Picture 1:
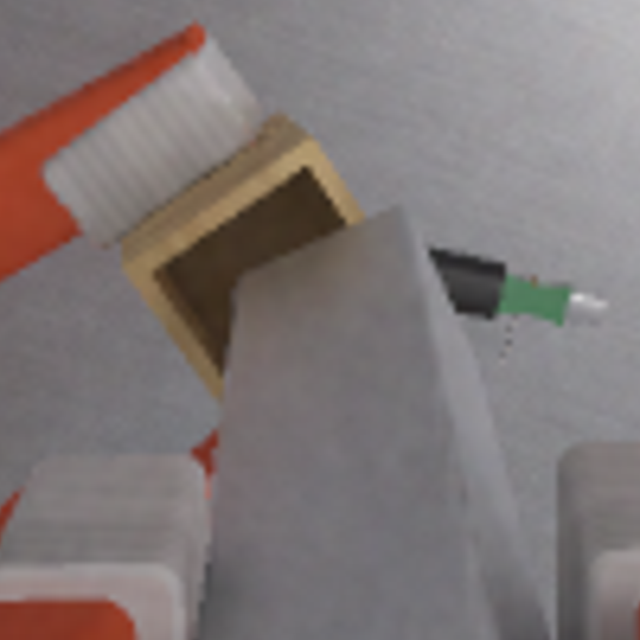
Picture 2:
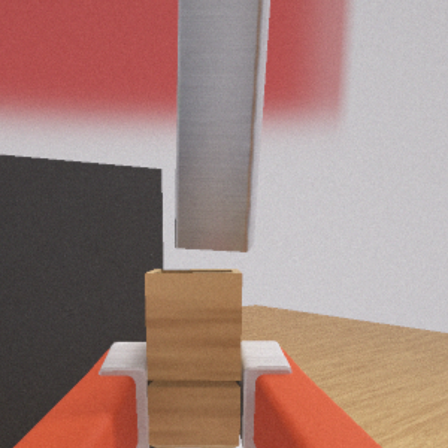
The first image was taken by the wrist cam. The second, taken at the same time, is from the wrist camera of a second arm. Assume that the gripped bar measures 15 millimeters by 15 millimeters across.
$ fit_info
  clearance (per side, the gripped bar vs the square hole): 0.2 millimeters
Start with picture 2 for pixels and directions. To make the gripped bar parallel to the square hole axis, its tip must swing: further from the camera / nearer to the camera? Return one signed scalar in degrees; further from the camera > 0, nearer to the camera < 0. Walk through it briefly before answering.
Tip at (216, 245)
30 mm back along its center line: (222, 87)
If it were straight, that would be at (216, 91)
The difference has a component of 6.1 px nearer to the camera
At about 1.54 px/mm, that's 6.1 / 1.54 = 4.0 mm
Its tail end leans asin(4.0 / 30) = 8° that way, so its tip points further from the camera
So: -8
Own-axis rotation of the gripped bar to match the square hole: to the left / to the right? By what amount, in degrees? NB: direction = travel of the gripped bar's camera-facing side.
Right, 9 deg
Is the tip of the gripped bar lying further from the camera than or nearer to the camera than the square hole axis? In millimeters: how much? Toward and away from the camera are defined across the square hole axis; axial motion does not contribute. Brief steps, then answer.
Tip at (216, 245), square hole at (195, 271)
Gap along the axis ≈ 5.1 mm
Pushed straight in, it lands at (215, 270)
Its miss has a component of 0.8 px further from the camera
Scale that way ≈ 0.21 px/mm
Offset = 0.8 / 0.21 = 3.8 mm
So: Further, 3.8 mm
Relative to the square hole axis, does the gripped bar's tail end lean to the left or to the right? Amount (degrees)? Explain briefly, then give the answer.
Tip at (216, 245)
30 mm back along its center line: (222, 87)
If it were straight, that would be at (216, 91)
The difference has a component of 5.4 px to the right
At about 5.11 px/mm, that's 5.4 / 5.11 = 1.1 mm
Its tail end leans asin(1.1 / 30) = 2° that way, so its tip points to the left
So: Right, 2 deg
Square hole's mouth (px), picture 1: (282, 297)
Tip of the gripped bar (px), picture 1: (356, 324)
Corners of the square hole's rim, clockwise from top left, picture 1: (149, 273), (307, 163), (413, 321), (257, 427)
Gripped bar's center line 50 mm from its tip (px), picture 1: (376, 547)
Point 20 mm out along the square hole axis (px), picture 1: (303, 337)
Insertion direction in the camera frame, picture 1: [-0.11, -0.24, 0.96]
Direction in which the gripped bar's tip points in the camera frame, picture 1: [-0.02, -0.34, 0.94]
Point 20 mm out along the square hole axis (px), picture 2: (194, 169)
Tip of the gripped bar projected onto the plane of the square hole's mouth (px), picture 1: (349, 315)
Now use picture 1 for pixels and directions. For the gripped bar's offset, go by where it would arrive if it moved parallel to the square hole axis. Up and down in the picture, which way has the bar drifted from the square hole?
Down
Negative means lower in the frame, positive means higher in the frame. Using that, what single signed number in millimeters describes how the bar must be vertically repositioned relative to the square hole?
+1.5 mm
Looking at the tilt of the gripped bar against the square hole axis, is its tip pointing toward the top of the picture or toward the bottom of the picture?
Up
